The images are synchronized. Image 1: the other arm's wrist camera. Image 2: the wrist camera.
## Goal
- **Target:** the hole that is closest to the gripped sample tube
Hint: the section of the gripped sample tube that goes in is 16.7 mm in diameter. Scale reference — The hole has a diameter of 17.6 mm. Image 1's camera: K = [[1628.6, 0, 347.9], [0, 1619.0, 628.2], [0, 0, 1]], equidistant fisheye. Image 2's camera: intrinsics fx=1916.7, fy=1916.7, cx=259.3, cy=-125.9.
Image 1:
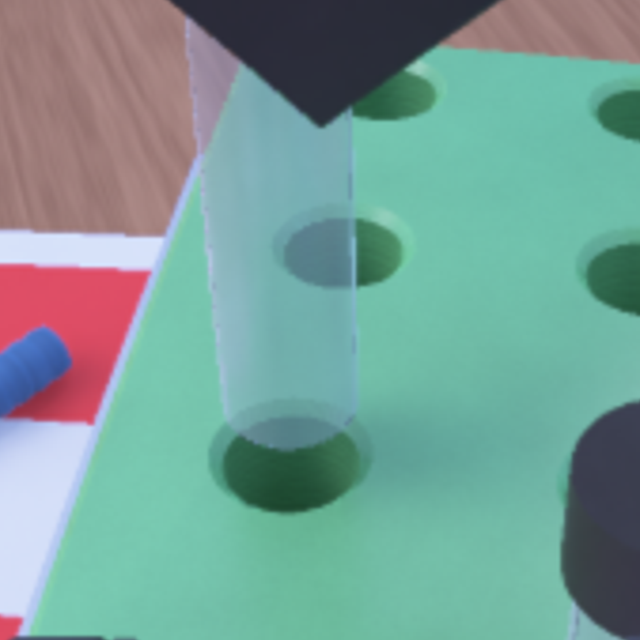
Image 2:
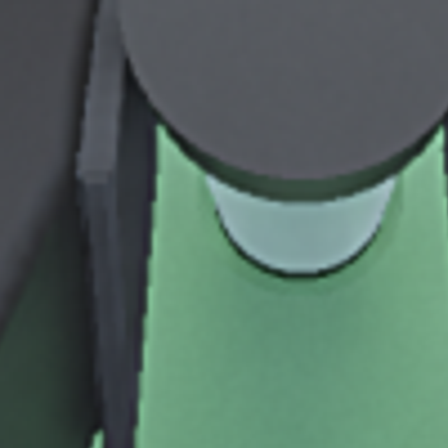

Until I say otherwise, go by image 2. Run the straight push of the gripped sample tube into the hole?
Yes. It's lined up and straight, so push it straight in.
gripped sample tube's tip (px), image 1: (290, 406)
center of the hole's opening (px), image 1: (290, 453)
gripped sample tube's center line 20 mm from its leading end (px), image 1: (283, 281)
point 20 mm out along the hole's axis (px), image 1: (282, 334)
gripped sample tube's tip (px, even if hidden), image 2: (301, 185)
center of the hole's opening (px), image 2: (300, 190)
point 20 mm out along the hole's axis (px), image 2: (300, 164)
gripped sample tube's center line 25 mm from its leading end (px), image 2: (301, 148)
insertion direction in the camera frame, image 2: [0.02, 0.28, 0.96]
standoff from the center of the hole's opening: 8.1 mm
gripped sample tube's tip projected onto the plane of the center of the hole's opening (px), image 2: (300, 195)
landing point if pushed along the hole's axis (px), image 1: (293, 453)
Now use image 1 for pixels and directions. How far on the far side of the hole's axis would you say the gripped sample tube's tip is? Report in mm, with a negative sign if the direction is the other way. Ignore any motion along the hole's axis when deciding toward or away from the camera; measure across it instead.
+0.1
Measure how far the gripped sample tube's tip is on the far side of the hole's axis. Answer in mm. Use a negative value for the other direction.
+0.1
